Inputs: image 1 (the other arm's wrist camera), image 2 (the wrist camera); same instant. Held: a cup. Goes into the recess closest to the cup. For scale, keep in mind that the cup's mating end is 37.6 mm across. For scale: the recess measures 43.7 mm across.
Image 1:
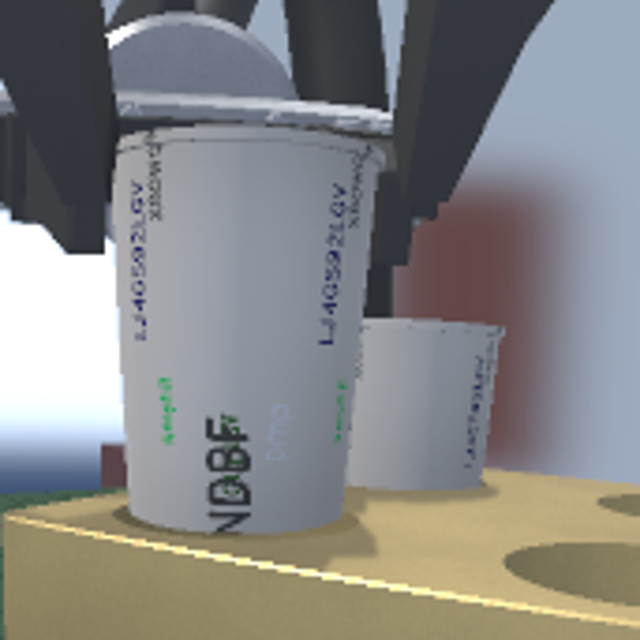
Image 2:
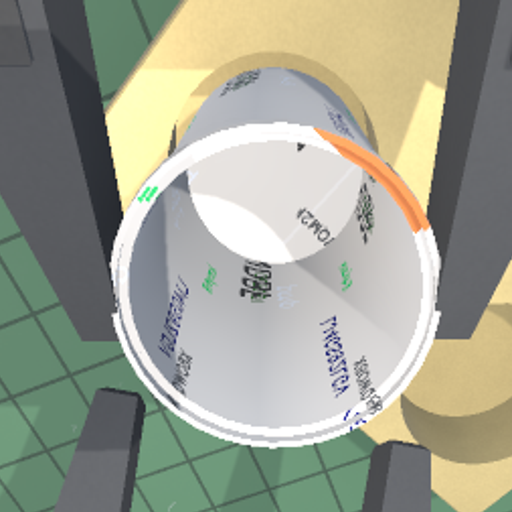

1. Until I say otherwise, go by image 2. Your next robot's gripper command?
It's lined up and straight, so slide it straight in.
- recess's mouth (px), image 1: [236, 515]
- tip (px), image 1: [236, 509]
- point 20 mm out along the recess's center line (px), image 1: [240, 402]
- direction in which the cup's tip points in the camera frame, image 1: [-0.03, 0.99, 0.15]
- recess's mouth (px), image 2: [274, 176]
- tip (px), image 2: [274, 174]
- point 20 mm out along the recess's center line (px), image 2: [277, 207]
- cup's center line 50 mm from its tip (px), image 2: [276, 273]
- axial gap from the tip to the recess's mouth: 1 mm
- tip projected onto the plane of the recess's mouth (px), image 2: [274, 172]
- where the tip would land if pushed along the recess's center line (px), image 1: [235, 514]
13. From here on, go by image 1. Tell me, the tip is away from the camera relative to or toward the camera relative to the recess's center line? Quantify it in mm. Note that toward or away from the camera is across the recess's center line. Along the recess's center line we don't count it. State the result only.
away, 1 mm
